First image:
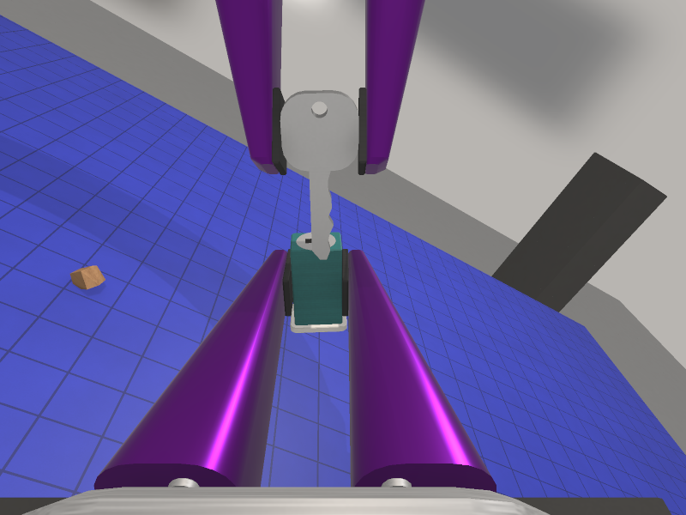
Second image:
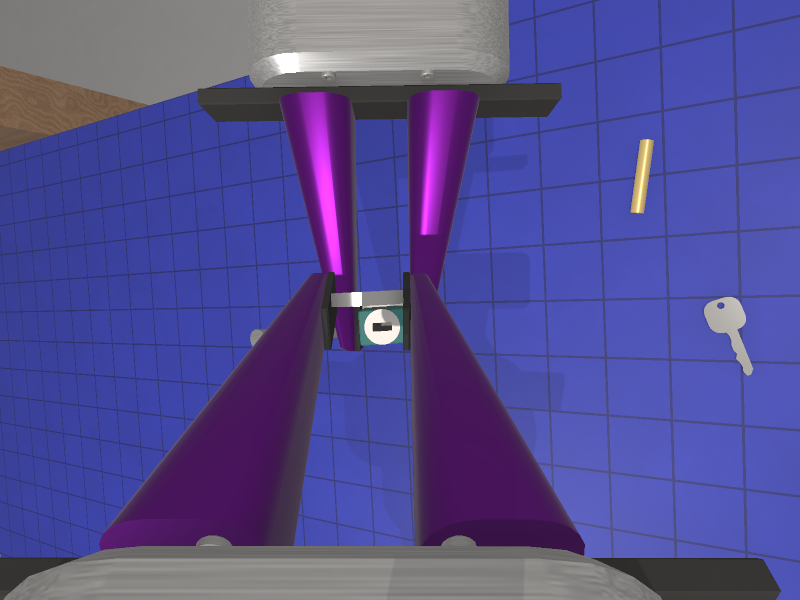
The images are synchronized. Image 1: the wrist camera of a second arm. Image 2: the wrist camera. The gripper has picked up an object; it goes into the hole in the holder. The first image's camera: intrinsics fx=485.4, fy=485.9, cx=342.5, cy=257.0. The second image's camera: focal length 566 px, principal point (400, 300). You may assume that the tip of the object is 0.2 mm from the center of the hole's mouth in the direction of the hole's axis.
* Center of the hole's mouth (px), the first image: (316, 240)
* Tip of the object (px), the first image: (323, 257)
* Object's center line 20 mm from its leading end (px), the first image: (321, 194)
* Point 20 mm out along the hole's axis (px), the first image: (314, 180)
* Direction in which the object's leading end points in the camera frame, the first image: [0.00, 0.87, 0.49]
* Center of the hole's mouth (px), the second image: (382, 326)
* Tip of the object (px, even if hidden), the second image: (373, 295)
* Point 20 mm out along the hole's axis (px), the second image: (380, 331)
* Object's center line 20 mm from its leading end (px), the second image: (370, 297)
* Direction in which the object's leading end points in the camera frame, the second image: [0.00, -0.02, 1.00]
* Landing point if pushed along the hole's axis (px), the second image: (373, 295)
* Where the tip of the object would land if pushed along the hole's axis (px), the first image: (323, 257)

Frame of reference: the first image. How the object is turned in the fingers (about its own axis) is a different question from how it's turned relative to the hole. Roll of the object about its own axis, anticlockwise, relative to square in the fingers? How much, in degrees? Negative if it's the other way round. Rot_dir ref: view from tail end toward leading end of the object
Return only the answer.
3.1

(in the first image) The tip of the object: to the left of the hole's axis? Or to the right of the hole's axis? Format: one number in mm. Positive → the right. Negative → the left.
2.1

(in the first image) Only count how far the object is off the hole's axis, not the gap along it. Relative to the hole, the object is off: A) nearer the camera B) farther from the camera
A

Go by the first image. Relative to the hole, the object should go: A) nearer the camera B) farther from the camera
B

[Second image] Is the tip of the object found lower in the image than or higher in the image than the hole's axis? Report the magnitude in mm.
10.7 mm higher

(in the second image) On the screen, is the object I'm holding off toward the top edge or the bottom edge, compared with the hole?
top
